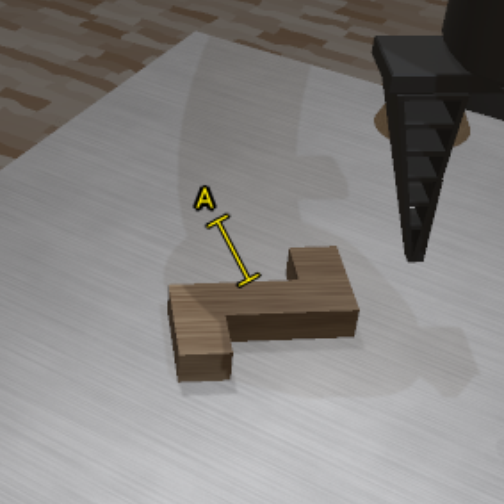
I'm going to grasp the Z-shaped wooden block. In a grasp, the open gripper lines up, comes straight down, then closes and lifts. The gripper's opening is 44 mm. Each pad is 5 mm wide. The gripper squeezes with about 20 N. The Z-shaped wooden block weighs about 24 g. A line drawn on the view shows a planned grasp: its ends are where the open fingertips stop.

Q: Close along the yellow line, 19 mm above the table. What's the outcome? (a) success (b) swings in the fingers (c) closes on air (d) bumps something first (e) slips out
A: c
